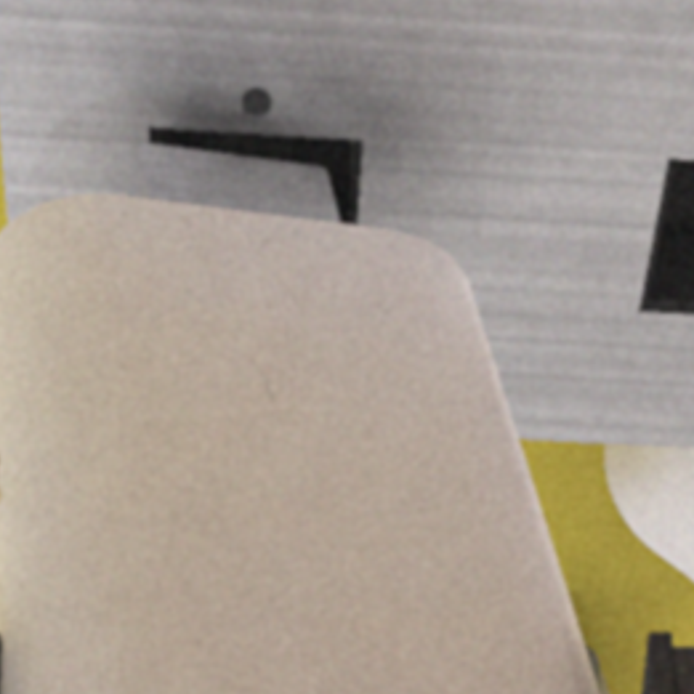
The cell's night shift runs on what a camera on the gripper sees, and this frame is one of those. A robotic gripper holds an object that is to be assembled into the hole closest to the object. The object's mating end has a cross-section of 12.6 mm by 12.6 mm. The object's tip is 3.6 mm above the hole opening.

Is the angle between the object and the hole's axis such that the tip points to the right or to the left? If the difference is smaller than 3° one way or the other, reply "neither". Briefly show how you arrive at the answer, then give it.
Tip at (211, 227)
30 mm back along its center line: (272, 536)
If it were straight, that would be at (176, 568)
The difference has a component of 91.5 px to the right
At about 17.17 px/mm, that's 91.5 / 17.17 = 5.3 mm
Its tail end leans asin(5.3 / 30) = 10° that way, so its tip points to the left
Final answer: Left

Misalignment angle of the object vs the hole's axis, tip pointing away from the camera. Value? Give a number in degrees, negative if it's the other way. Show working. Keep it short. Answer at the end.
If it were straight, the object would be seen about 42° from end-on
It's seen about 37° from end-on
Its tail end leans 42 - 37 = 5° nearer to the camera, so its tip points further from the camera
Final answer: 5

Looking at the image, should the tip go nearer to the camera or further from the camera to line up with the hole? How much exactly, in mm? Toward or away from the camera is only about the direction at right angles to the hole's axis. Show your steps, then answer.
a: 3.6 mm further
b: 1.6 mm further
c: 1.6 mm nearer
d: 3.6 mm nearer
Tip at (211, 227), hole at (254, 214)
Gap along the axis ≈ 3.6 mm
Pushed straight in, it lands at (215, 192)
Its miss has a component of 17.3 px nearer to the camera
Scale that way ≈ 11.0 px/mm
Offset = 17.3 / 11.0 = 1.6 mm
Final answer: b

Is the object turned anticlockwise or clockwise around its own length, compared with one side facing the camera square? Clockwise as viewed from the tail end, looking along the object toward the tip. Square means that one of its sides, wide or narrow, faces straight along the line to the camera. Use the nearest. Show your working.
Across its tip, its midline runs from (124, 216) to (297, 238)
Square to the camera, that would run from (124, 243) to (298, 211)
So it's rolled about 22° clockwise
Final answer: Clockwise

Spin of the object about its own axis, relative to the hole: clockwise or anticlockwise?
Clockwise

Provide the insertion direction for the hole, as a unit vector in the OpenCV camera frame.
[0.00, -0.75, 0.67]

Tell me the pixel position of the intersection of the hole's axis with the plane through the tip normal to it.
(251, 249)
